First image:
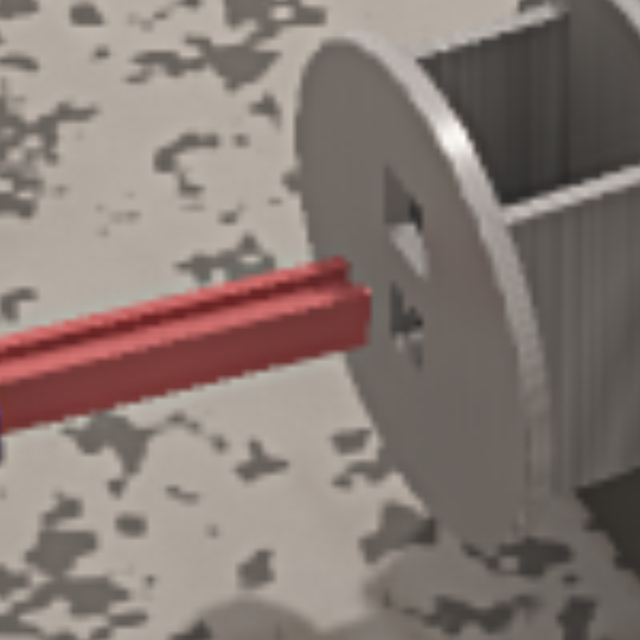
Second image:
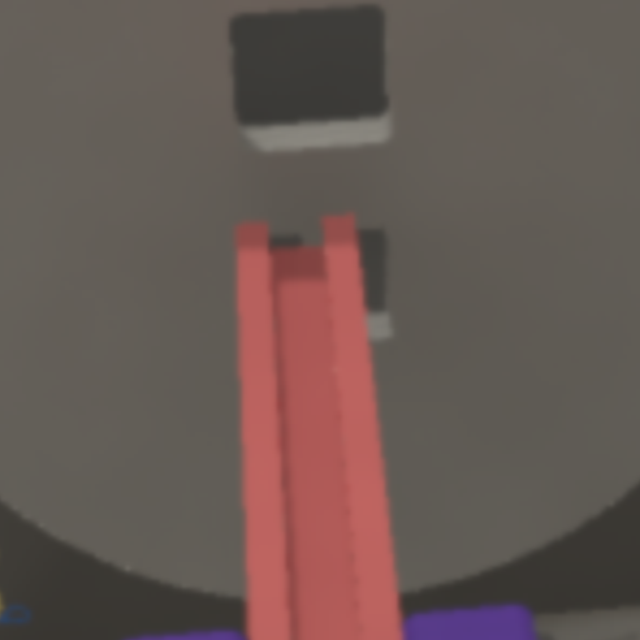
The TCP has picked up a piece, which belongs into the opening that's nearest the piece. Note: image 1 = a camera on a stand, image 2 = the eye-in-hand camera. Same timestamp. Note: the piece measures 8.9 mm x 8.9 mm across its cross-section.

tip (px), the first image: (357, 299)
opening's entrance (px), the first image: (406, 328)
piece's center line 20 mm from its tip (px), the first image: (223, 332)
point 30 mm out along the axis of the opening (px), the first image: (207, 392)
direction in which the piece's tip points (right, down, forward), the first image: [0.87, -0.29, 0.40]
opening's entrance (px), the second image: (324, 288)
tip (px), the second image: (298, 268)
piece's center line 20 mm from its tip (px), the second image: (308, 398)
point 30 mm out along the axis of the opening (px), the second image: (345, 518)
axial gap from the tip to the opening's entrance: 6.4 mm
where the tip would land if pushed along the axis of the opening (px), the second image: (295, 225)
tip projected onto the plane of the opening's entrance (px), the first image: (399, 286)
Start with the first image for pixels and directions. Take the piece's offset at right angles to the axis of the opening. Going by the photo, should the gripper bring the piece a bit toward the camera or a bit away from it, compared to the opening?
A bit away from the camera, 2.6 mm.
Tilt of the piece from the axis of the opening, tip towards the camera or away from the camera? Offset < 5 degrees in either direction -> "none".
none
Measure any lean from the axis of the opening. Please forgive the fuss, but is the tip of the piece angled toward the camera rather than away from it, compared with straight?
No
